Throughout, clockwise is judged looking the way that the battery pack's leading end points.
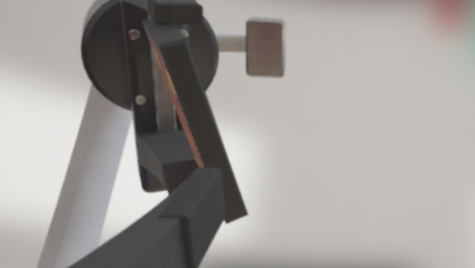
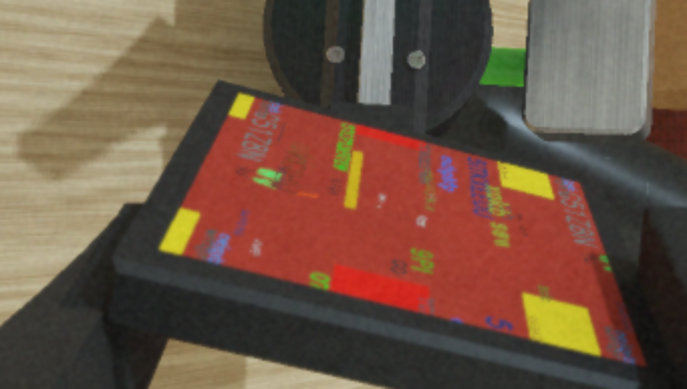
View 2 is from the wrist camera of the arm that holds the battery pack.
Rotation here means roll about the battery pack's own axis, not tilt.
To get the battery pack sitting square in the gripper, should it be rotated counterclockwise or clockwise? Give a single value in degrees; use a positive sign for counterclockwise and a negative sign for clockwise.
15
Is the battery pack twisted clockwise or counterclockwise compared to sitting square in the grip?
clockwise
